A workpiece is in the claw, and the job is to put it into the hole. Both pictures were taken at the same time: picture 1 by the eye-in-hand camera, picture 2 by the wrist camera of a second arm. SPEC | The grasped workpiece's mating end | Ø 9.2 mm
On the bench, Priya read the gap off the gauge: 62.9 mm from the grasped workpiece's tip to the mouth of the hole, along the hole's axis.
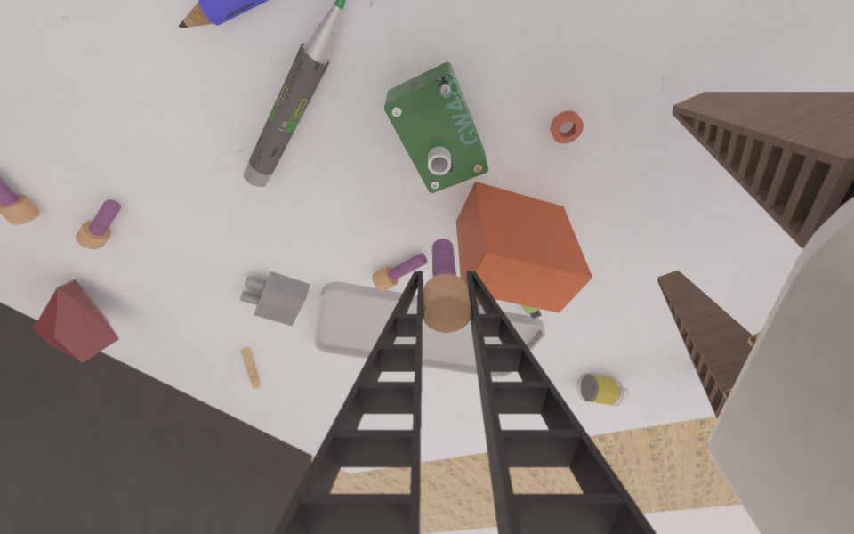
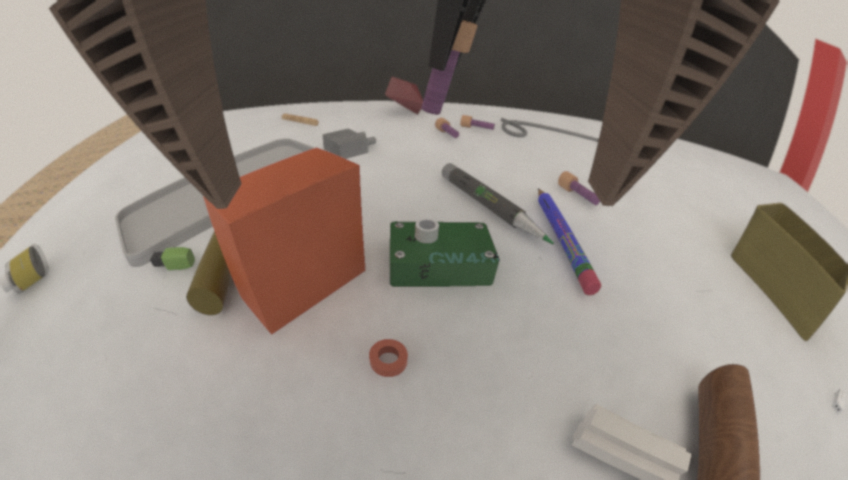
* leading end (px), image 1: (442,247)
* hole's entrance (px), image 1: (439,164)
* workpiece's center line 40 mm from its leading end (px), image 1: (446,307)
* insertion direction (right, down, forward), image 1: [0.00, -0.72, 0.70]
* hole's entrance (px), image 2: (427,224)
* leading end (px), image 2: (430,110)
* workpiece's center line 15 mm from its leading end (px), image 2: (439,80)
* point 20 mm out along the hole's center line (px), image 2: (429,192)
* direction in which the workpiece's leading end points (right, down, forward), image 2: [-0.24, 0.73, 0.64]
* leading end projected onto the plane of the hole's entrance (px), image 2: (423,223)
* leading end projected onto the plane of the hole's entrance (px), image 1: (439,168)
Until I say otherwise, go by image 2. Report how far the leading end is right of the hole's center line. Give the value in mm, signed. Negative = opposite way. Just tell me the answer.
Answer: -2
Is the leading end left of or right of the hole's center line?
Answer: left
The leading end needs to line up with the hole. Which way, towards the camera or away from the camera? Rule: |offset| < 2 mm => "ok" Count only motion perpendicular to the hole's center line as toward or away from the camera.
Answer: ok
